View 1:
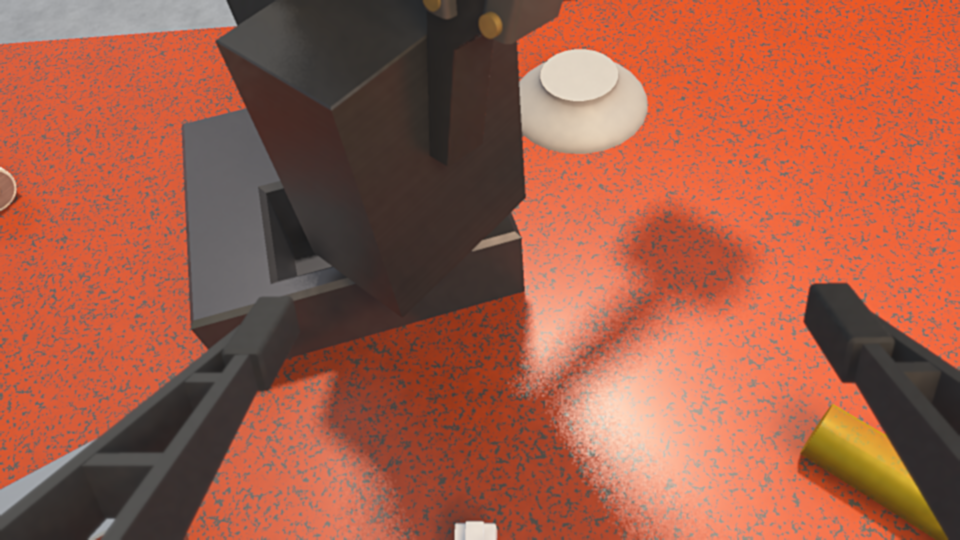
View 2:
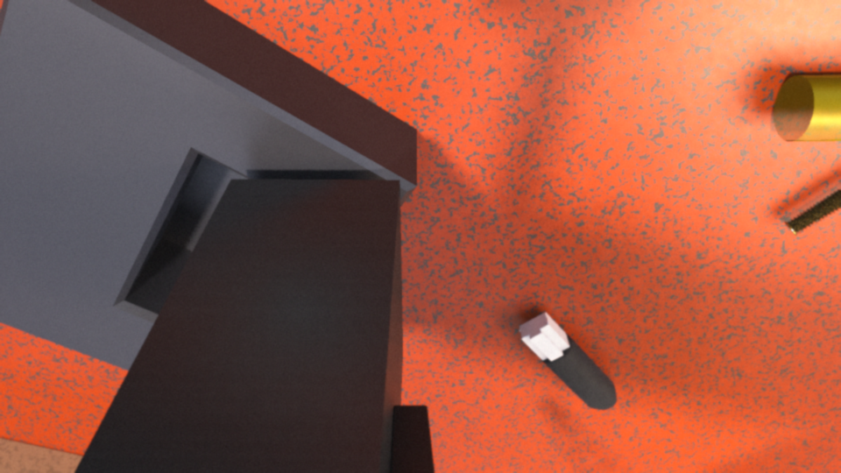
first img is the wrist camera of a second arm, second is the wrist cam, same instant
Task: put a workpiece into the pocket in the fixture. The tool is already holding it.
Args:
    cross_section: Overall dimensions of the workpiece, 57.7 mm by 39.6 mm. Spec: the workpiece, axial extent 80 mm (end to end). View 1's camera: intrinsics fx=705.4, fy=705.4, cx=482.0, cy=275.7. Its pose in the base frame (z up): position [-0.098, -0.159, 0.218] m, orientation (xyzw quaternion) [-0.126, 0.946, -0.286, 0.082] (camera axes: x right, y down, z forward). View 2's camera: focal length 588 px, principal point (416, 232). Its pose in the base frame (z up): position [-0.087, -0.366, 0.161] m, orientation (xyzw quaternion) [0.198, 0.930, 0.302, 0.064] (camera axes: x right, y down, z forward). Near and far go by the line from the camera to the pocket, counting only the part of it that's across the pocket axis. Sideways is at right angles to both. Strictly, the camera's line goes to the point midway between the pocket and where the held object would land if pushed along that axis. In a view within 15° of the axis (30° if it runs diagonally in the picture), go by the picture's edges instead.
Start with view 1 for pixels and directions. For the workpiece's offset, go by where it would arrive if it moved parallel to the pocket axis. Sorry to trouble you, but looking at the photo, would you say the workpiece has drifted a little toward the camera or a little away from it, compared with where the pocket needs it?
toward
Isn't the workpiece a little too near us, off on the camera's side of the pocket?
Yes
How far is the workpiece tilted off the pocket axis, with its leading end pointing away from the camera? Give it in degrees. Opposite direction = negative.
-1
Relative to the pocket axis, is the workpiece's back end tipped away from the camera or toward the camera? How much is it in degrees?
1 degree away
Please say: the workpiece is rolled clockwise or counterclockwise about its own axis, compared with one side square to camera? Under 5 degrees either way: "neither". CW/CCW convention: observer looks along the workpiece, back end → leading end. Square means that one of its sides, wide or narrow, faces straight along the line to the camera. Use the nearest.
Counterclockwise
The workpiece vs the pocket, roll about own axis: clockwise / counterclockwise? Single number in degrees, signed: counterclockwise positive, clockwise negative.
34
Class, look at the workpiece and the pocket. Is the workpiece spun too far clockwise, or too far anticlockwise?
anticlockwise
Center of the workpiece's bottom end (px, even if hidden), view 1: (421, 226)
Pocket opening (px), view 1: (353, 208)
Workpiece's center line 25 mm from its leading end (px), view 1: (408, 171)
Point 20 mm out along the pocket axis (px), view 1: (338, 169)
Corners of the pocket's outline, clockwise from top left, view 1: (263, 189), (422, 147), (449, 230), (275, 277)
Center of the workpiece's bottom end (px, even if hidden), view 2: (326, 273)
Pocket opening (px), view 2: (226, 270)
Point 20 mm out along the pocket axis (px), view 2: (205, 321)
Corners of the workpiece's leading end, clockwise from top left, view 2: (233, 179), (398, 180), (401, 350), (268, 348)
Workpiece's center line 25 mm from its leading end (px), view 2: (311, 343)
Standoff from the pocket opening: 7.7 mm
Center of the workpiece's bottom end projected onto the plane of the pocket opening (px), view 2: (330, 255)
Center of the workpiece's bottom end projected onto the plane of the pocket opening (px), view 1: (425, 240)
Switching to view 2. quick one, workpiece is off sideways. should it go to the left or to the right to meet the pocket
to the left
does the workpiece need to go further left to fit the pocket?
yes
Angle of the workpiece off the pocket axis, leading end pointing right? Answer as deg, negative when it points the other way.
1
